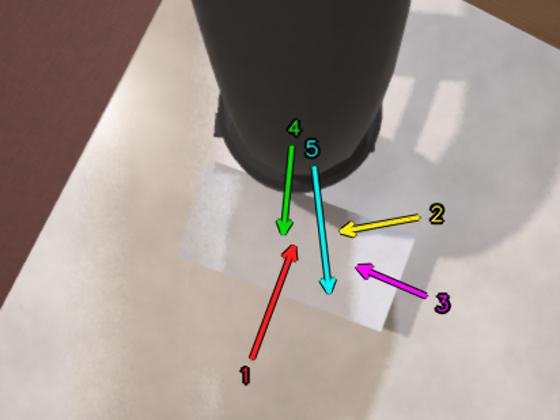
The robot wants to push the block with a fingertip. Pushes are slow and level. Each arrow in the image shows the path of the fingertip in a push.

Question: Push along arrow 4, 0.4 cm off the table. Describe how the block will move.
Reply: It slides, and turns counterclockwise by about 15° (seen from above).
